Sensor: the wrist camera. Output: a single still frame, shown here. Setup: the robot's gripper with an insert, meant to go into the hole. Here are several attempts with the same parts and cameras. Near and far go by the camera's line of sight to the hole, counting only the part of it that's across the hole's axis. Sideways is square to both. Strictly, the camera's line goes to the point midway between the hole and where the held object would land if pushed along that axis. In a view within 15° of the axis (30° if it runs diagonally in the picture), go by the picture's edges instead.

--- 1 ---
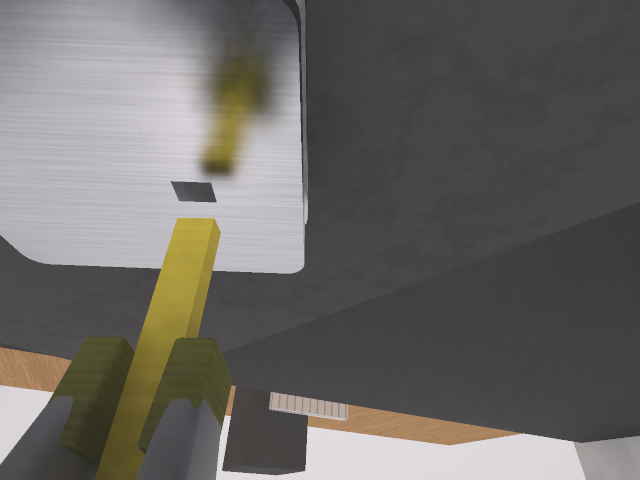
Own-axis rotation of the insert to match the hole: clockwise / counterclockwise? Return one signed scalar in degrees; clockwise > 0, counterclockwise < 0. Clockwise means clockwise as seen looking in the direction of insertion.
3
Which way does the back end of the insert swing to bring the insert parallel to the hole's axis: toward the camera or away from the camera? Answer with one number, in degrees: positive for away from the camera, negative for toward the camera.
-2
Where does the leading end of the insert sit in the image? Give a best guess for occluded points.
(199, 225)

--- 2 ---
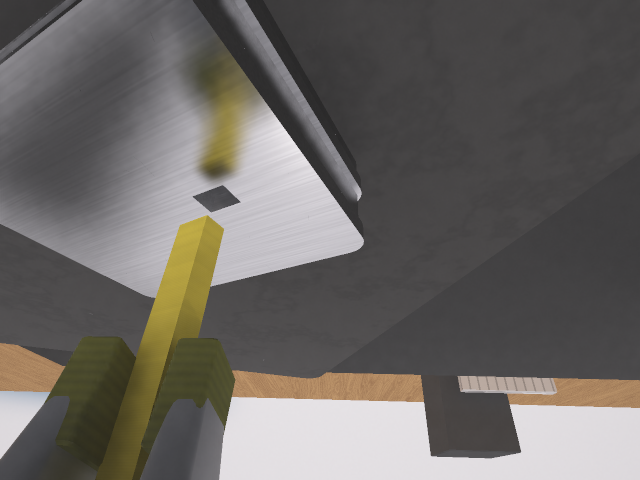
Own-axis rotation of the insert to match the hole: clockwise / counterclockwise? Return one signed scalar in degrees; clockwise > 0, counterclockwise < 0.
1
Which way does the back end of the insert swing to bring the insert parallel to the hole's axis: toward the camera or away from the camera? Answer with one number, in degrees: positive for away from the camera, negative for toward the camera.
1
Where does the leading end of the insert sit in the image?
(202, 227)

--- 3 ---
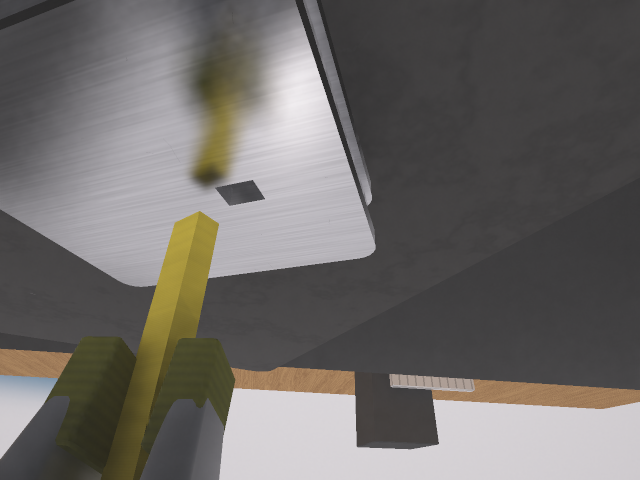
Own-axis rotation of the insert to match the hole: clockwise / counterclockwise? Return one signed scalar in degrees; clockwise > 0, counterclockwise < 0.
16
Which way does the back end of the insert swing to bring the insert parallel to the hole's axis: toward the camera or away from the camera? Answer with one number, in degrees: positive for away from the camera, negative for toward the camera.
-1
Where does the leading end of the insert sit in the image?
(196, 223)

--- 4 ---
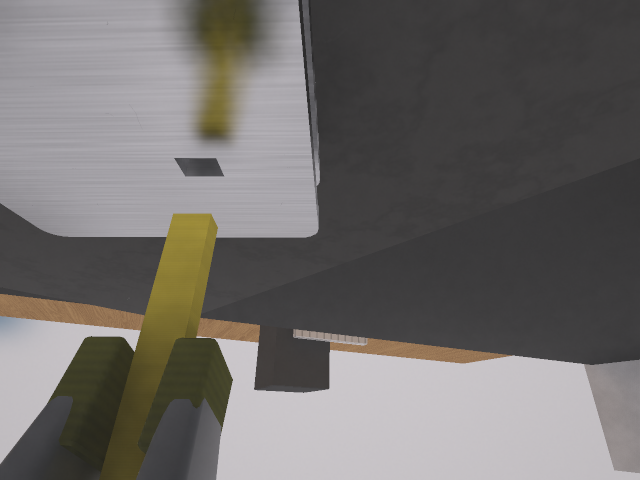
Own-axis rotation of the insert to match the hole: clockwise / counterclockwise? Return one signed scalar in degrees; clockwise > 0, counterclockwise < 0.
-1
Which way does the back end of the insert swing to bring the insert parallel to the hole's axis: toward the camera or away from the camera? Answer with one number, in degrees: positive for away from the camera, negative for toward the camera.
4
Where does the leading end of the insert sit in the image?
(196, 220)

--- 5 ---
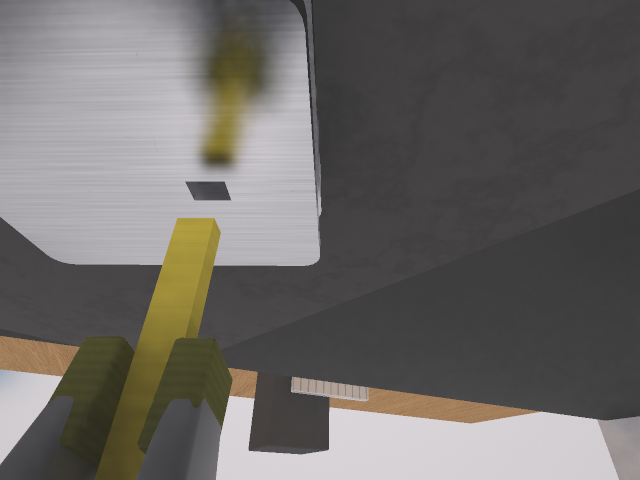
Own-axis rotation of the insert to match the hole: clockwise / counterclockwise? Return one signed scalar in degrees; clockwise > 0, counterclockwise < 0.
0
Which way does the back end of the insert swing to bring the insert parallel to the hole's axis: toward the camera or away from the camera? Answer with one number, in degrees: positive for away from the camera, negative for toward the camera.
0
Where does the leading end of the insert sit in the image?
(199, 225)

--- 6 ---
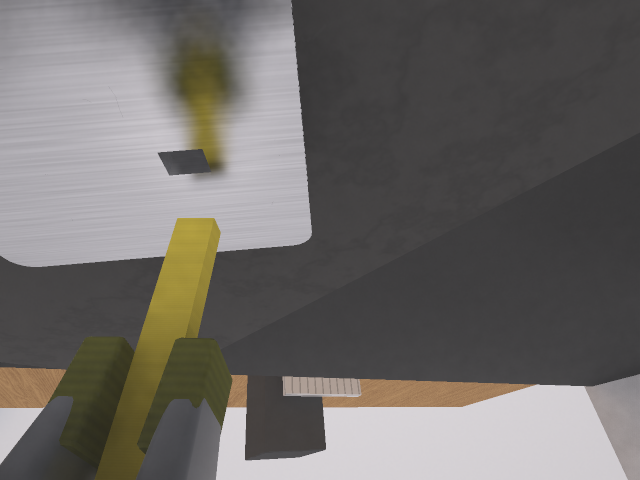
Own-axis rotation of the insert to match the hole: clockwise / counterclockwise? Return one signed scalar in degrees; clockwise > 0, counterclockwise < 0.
0
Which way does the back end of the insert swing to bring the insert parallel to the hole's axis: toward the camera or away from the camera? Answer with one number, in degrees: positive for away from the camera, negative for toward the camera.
-2
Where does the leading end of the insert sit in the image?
(199, 225)

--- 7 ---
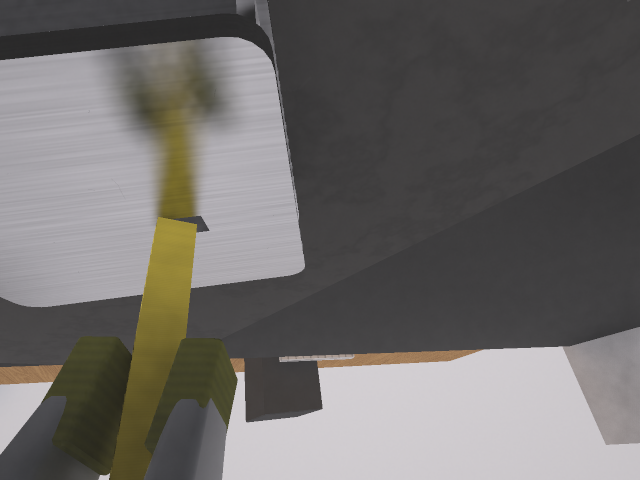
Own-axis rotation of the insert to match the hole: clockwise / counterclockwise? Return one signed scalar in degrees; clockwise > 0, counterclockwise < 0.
-30
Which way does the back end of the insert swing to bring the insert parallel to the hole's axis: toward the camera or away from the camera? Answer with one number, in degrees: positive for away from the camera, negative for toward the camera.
6
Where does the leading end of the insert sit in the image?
(175, 228)

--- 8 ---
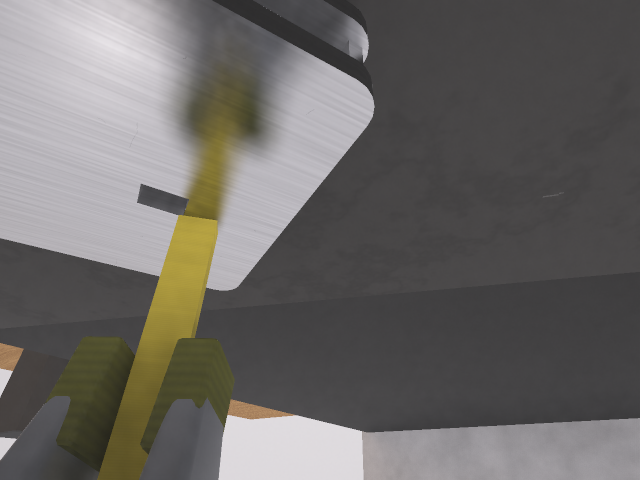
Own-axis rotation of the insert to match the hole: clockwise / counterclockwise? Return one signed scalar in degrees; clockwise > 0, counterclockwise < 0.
16
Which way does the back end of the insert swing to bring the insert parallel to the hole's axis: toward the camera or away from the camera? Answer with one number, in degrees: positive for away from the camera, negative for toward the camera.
0
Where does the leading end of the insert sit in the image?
(199, 225)
